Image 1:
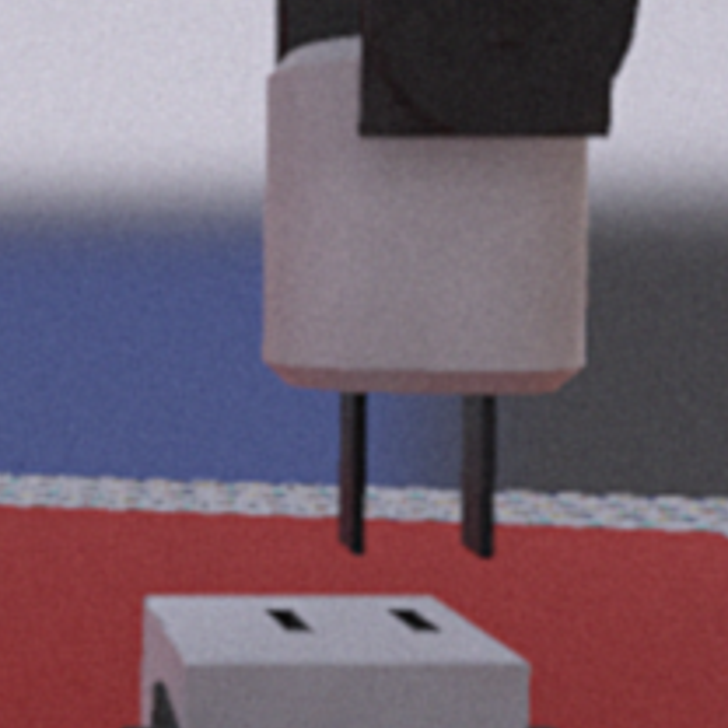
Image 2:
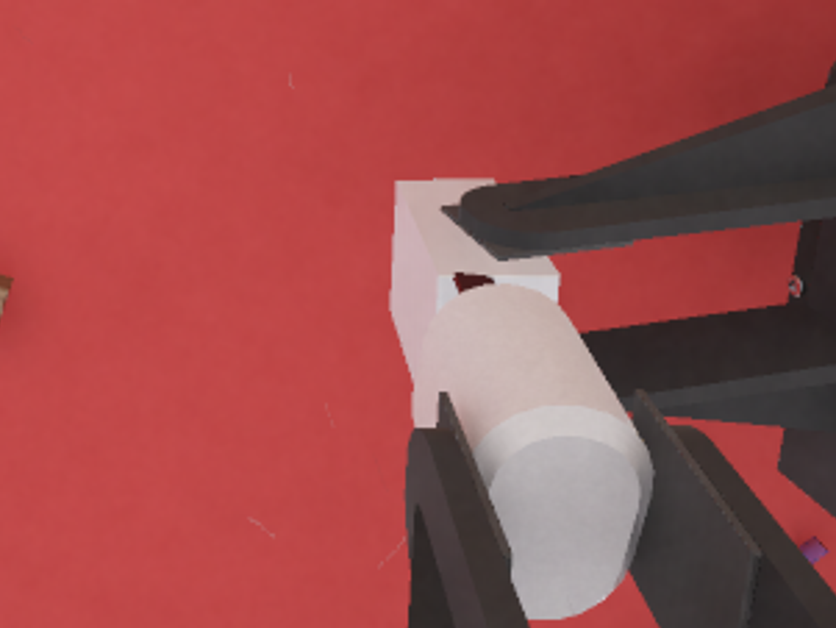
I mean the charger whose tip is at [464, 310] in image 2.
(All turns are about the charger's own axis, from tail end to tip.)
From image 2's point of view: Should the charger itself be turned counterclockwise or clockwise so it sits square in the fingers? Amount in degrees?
7° counterclockwise
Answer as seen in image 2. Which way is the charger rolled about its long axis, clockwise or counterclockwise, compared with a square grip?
clockwise
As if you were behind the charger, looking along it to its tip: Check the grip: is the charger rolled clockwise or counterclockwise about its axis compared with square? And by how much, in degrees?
7° clockwise
